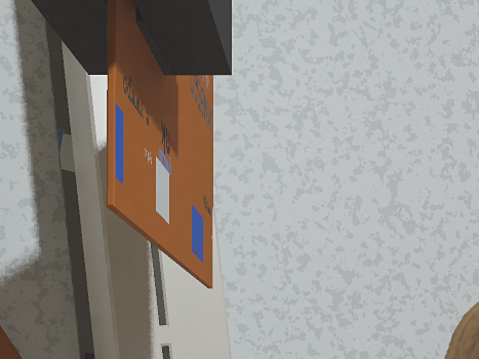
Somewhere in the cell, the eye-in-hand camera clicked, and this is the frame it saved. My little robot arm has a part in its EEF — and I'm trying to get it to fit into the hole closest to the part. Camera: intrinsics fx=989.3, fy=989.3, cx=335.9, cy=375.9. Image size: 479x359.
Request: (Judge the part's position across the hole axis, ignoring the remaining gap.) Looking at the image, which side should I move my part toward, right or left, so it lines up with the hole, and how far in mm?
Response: Left, 6.5 mm
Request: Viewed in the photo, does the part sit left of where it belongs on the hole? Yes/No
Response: No
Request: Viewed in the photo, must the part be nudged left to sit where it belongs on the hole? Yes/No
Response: Yes
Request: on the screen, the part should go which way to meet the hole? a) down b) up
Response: a
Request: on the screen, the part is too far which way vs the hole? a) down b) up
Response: b
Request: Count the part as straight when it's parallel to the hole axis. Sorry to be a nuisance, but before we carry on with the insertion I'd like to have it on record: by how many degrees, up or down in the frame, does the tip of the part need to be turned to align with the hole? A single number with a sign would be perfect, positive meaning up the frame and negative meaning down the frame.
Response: -3.9°
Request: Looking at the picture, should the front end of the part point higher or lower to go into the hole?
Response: lower
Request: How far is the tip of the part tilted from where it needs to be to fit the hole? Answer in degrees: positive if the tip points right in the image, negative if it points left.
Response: +19.9°
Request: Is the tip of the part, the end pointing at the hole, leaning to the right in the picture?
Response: Yes
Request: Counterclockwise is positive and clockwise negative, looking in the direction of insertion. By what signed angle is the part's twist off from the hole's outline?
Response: -6.4°
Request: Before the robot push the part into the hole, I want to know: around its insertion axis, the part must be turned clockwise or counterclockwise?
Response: Counterclockwise
